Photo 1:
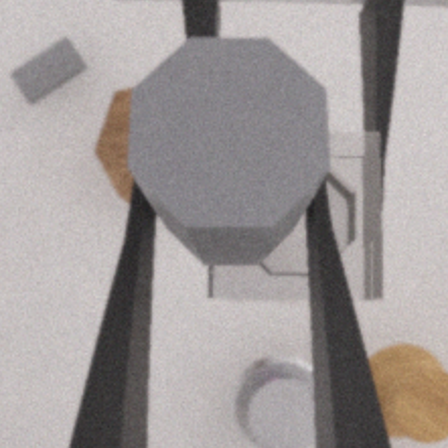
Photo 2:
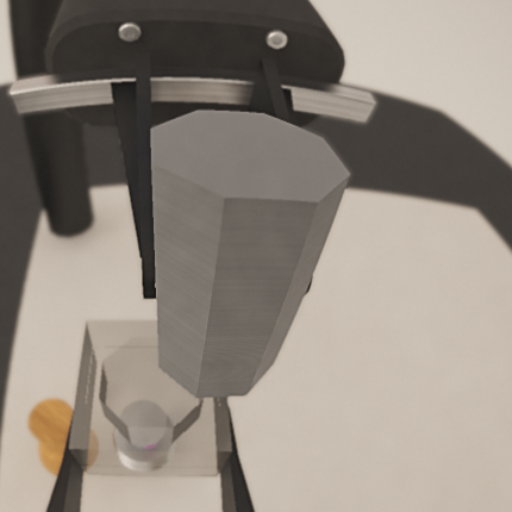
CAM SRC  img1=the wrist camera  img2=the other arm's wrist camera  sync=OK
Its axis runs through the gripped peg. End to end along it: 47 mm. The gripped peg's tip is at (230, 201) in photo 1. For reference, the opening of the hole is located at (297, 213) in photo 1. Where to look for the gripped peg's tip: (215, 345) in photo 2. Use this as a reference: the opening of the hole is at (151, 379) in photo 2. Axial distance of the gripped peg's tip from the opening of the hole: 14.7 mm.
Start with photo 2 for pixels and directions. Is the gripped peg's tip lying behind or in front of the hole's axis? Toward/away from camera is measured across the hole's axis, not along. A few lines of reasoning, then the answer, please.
Tip at (215, 345), hole at (151, 379)
Gap along the axis ≈ 14.7 mm
Pushed straight in, it lands at (207, 378)
Its miss has a component of 6.5 px away from the viewer
Scale that way ≈ 3.49 px/mm
Offset = 6.5 / 3.49 = 1.9 mm
Answer: Behind

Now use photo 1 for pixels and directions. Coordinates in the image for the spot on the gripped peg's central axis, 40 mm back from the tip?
(229, 142)

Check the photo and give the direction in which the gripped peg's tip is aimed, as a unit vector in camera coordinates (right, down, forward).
[-0.02, 0.37, 0.93]

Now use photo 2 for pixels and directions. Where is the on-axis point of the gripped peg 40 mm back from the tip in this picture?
(242, 186)

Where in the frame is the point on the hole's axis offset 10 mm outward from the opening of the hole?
(150, 357)

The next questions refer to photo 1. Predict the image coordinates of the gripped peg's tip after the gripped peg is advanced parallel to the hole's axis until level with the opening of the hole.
(231, 214)
